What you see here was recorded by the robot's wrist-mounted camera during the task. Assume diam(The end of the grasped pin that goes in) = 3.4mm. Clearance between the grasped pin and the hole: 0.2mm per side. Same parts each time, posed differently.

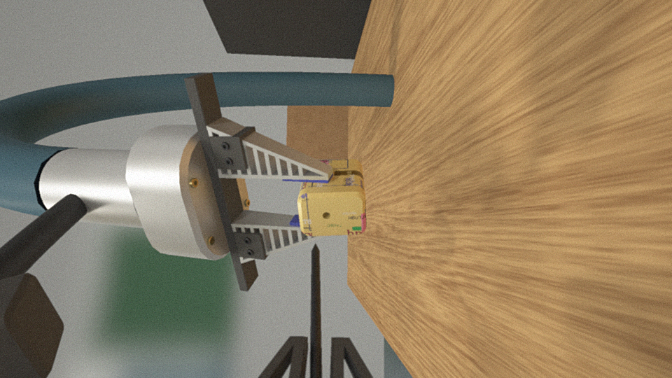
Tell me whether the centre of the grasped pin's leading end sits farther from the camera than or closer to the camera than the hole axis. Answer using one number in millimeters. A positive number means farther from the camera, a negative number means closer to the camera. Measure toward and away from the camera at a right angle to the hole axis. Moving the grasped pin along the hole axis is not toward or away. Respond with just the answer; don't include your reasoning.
1
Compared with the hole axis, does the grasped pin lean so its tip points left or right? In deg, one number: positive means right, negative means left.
-4
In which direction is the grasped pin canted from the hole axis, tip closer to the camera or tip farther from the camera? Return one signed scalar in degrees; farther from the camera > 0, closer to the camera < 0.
1
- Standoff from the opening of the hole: 22 mm

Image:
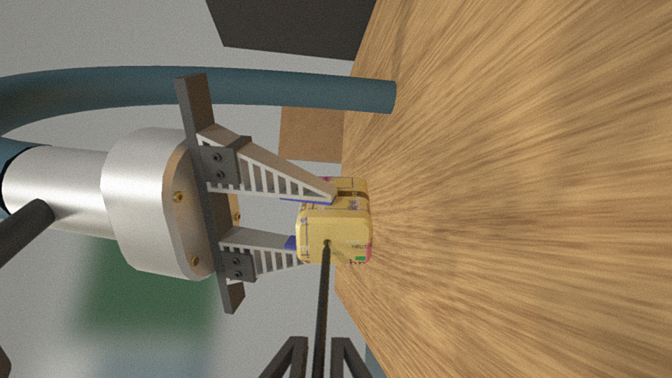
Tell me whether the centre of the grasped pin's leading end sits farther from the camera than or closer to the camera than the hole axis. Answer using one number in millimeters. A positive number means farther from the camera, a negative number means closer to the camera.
0
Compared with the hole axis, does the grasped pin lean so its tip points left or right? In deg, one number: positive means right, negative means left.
0
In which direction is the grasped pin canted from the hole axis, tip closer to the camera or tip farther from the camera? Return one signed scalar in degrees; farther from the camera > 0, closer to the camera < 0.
0
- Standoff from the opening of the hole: 0 mm

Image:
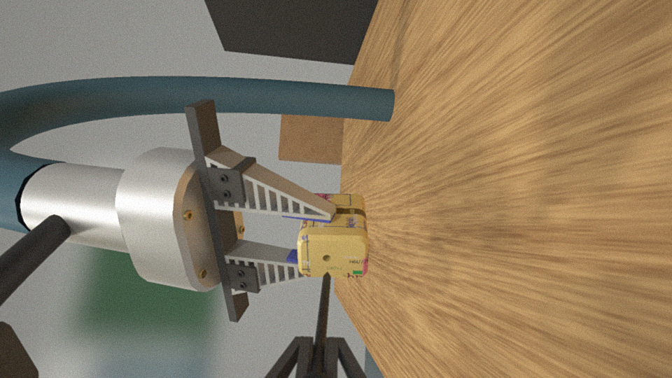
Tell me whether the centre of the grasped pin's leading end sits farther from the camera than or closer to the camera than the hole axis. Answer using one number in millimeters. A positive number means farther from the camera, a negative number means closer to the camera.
1
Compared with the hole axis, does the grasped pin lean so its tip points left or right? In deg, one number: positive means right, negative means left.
1
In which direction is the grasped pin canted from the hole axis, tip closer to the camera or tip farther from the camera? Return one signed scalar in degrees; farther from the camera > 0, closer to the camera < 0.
16
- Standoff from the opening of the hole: 8 mm

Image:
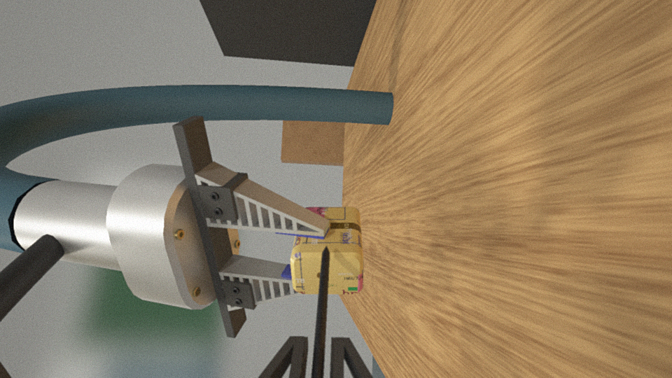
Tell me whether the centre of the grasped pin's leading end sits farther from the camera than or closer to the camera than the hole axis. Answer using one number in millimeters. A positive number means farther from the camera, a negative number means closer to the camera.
-16
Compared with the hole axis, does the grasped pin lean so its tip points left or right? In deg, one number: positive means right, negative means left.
0
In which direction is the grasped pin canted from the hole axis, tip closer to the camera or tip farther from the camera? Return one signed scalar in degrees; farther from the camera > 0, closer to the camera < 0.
2
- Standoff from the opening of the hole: 0 mm

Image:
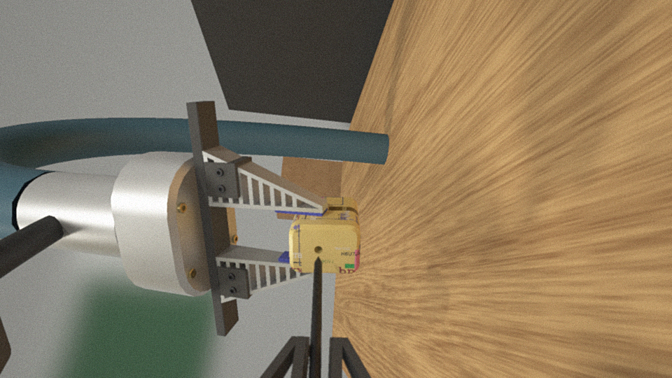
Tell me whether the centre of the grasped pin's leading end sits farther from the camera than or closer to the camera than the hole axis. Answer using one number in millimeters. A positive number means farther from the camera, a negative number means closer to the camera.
-1
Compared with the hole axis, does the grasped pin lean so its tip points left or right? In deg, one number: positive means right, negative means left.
-3
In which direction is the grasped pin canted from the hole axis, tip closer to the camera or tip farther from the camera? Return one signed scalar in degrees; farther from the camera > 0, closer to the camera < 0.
-2
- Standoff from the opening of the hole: 8 mm

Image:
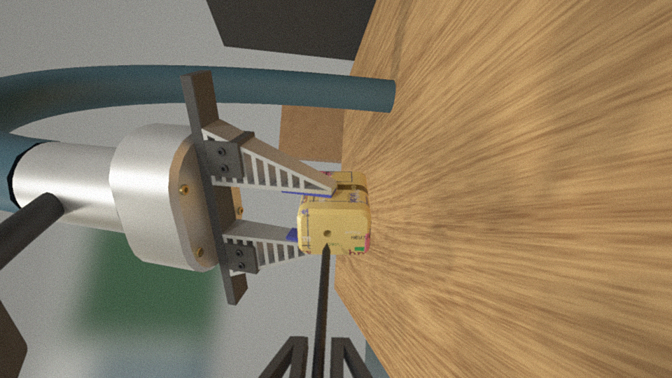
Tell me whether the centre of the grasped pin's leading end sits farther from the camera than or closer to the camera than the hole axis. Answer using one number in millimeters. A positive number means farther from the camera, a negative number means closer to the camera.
0
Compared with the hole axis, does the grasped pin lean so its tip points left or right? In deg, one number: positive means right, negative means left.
0
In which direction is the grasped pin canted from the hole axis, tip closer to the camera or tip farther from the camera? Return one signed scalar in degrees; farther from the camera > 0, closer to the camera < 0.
0
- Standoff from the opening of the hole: 7 mm

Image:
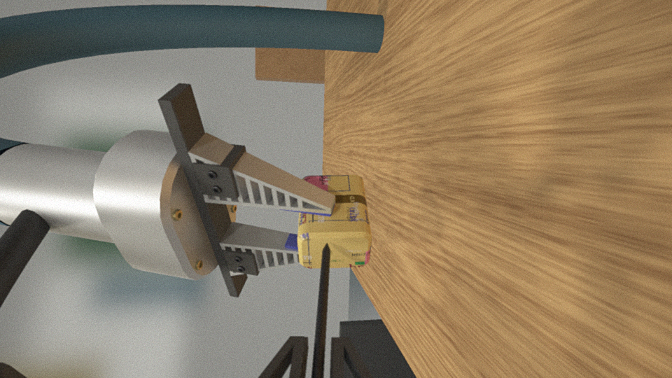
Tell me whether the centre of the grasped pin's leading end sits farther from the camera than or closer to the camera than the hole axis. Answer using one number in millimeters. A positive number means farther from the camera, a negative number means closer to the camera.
-8
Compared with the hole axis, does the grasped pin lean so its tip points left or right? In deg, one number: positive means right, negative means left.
3
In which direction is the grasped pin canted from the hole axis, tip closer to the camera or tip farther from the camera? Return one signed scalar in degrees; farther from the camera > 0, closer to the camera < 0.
13
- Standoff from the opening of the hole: 2 mm

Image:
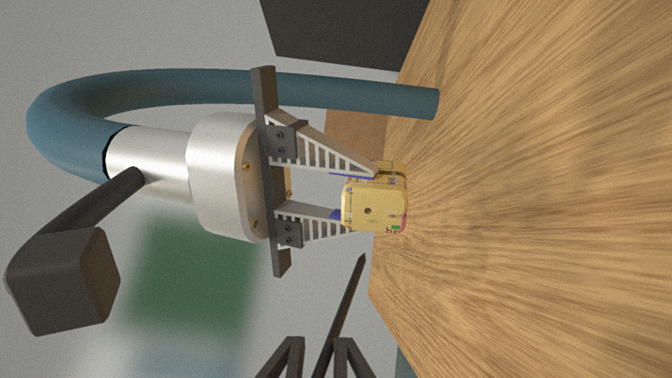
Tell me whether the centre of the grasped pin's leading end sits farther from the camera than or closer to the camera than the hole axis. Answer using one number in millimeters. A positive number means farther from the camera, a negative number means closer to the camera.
3
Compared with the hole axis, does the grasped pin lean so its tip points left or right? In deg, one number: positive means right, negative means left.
8
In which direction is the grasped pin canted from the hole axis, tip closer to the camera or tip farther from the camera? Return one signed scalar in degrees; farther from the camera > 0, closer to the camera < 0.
2
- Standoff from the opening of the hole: 29 mm
